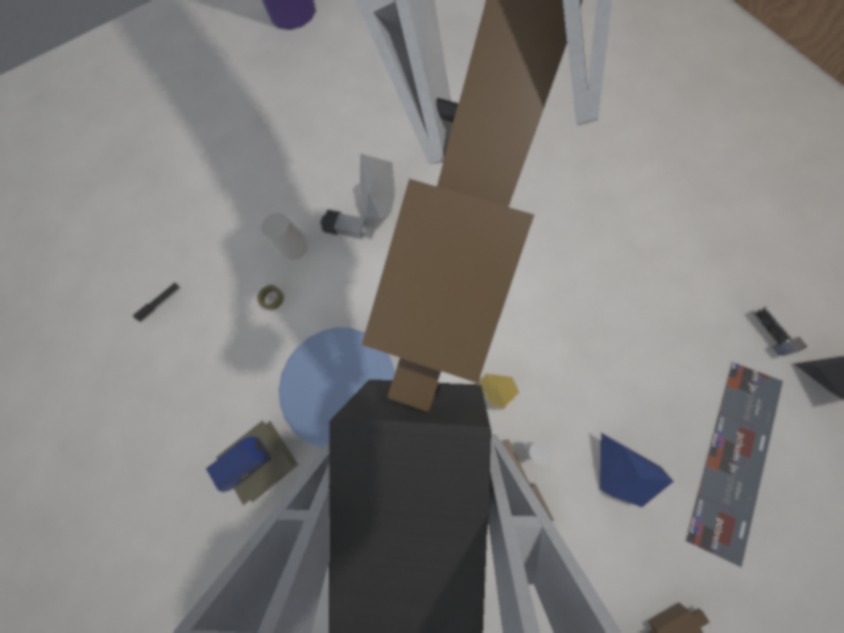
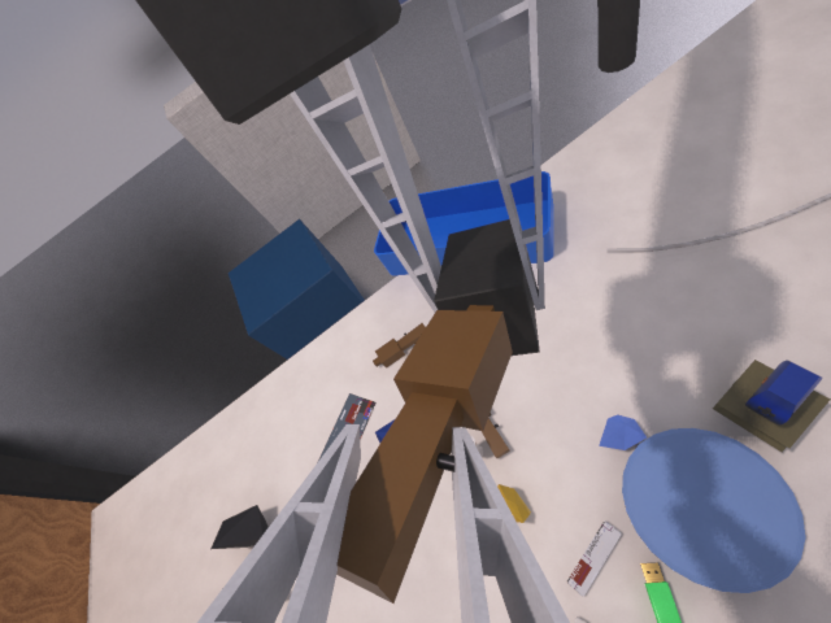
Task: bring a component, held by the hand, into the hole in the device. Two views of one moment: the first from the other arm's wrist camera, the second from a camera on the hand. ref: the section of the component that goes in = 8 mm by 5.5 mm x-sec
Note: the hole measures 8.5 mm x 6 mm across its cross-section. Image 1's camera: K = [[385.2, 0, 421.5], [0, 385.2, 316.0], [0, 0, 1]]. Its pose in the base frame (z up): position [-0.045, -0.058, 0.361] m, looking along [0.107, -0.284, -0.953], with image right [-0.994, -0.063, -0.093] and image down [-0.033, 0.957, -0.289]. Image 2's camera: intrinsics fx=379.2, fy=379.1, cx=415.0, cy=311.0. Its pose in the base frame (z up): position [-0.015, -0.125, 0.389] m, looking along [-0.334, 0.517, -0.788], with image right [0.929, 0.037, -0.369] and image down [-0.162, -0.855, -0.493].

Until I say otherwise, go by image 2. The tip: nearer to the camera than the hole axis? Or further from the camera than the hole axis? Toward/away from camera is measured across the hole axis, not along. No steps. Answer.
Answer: nearer
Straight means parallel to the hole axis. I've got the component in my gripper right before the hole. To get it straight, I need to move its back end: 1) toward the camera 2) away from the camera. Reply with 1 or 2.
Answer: 1
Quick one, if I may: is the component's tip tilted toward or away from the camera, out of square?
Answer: Toward
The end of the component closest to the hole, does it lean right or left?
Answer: It leans right.
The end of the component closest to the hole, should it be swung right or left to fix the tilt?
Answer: It should be swung left.
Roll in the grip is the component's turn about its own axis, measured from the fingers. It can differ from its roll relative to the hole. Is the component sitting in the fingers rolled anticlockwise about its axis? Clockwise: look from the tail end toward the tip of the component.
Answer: yes
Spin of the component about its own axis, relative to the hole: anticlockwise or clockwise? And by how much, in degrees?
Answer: clockwise, 1°
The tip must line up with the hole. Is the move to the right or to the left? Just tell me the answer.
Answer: right
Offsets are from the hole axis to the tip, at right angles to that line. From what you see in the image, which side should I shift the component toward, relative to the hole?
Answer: The right
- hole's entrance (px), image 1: (420, 388)
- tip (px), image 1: (410, 400)
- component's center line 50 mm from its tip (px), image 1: (493, 133)
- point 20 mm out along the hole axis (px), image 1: (422, 302)
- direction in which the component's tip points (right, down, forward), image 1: [-0.29, 0.95, 0.14]
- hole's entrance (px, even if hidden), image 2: (493, 344)
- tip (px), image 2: (483, 312)
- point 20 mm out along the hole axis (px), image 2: (493, 389)
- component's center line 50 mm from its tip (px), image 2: (416, 447)
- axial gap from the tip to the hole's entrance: 2.2 mm
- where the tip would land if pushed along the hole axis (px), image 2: (483, 307)
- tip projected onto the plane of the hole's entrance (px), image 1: (409, 411)
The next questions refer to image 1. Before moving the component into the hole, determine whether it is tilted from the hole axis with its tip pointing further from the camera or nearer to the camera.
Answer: further
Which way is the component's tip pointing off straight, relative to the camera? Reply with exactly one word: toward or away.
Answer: away
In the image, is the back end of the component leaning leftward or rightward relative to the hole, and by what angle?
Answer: Rightward, 15°
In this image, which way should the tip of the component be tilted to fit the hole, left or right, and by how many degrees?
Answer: Right, 15 degrees
